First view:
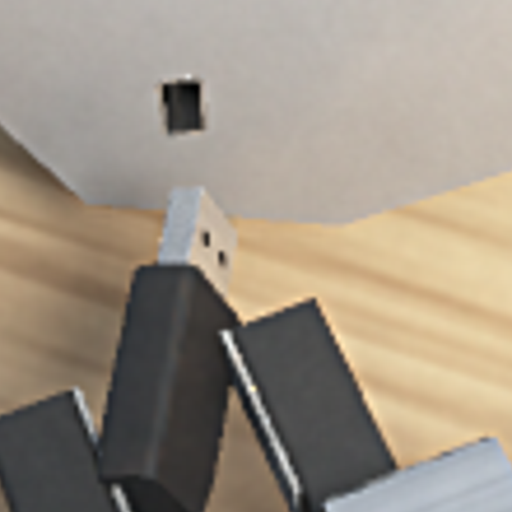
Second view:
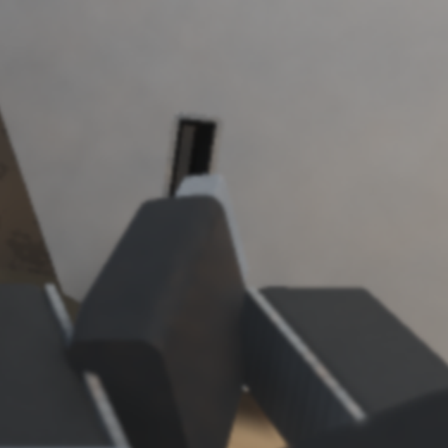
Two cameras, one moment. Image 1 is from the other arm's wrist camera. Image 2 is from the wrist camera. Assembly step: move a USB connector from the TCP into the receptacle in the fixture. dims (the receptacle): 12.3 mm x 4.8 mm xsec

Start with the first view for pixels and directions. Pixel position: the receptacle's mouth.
(182, 107)

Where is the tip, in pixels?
(205, 210)

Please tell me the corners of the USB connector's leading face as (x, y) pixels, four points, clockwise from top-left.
(170, 188), (202, 185), (239, 232), (208, 234)

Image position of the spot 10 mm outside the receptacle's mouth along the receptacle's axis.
(190, 172)

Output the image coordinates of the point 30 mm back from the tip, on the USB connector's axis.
(163, 426)

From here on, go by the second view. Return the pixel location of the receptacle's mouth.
(191, 162)

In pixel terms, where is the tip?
(216, 223)

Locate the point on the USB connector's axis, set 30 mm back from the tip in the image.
(160, 360)

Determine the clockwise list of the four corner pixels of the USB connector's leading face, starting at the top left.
(183, 177), (223, 172), (249, 270), (209, 272)

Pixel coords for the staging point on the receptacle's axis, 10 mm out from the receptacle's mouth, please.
(200, 194)

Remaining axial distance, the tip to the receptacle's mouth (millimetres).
15.4 mm

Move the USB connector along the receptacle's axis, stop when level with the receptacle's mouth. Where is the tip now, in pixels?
(200, 171)

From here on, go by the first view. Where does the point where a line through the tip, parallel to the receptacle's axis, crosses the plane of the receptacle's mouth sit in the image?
(192, 110)

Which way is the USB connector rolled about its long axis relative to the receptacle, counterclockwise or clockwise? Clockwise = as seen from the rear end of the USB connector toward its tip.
Counterclockwise

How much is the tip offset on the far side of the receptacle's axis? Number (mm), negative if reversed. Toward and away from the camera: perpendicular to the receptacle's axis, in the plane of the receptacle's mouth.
1.0

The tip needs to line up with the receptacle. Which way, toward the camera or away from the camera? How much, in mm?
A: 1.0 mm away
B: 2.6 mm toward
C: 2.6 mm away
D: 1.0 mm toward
D

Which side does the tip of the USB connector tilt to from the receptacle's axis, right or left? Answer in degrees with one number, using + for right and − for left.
16

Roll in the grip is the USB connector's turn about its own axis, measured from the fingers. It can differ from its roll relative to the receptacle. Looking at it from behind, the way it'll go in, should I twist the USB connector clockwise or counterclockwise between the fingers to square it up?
clockwise

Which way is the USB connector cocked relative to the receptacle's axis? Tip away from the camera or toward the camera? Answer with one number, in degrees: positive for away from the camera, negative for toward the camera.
0
